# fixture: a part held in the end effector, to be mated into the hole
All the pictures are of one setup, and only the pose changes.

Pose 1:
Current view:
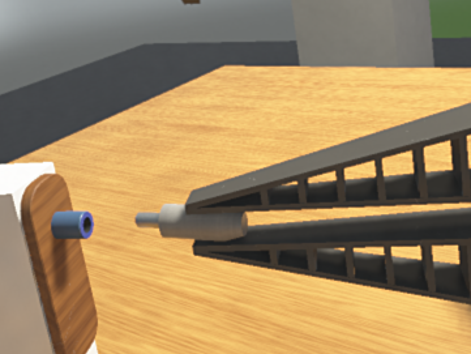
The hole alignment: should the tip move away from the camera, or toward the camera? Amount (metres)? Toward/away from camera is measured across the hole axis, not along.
toward, 0.003 m

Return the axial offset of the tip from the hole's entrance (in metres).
0.018 m

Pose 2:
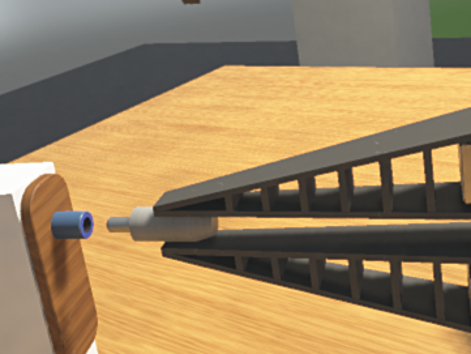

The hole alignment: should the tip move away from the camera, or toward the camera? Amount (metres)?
0.000 m

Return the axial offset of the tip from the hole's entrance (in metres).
0.009 m

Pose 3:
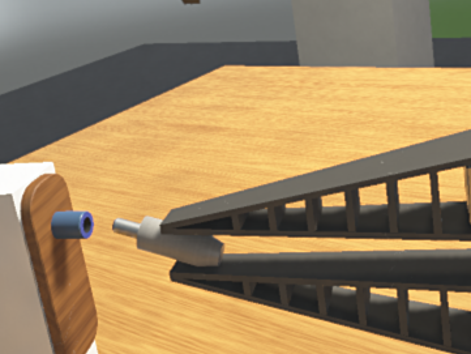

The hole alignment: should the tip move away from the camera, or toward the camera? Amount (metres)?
0.000 m

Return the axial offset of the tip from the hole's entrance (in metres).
0.011 m

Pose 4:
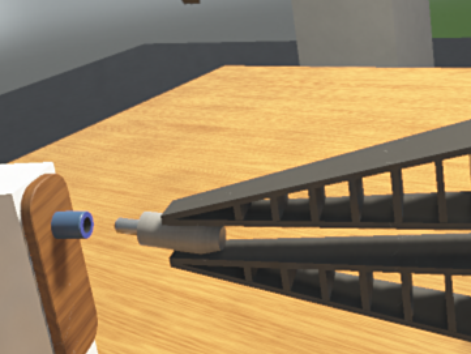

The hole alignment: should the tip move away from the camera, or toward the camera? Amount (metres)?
0.000 m

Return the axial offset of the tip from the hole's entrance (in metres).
0.012 m

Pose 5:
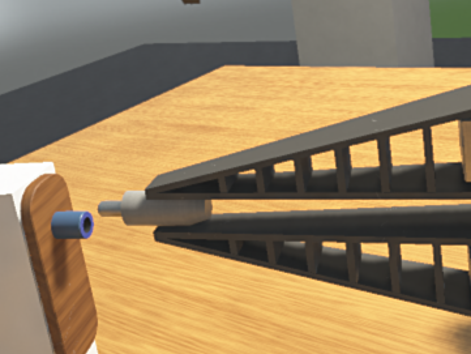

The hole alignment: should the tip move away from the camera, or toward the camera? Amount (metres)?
away, 0.008 m

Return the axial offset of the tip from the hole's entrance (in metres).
0.009 m

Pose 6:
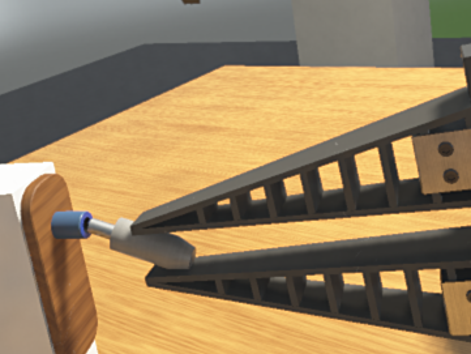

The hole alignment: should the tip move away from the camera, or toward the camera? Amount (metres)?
0.000 m

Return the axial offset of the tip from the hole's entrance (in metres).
0.001 m
